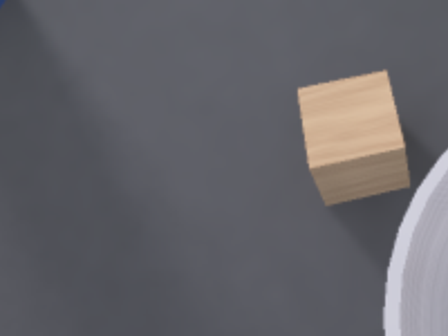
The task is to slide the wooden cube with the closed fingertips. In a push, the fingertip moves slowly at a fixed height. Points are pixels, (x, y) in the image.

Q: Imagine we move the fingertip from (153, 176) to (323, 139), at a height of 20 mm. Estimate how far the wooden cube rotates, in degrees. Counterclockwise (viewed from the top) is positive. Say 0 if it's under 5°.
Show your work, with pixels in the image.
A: In the image, it goes mostly right.
The center of mass is at (355, 139). Projected to the push's height, it's at (353, 131).
The push's line passes through the center of mass.
Pushing right, through the center of mass, slides it with almost no turn.
Answer: 0
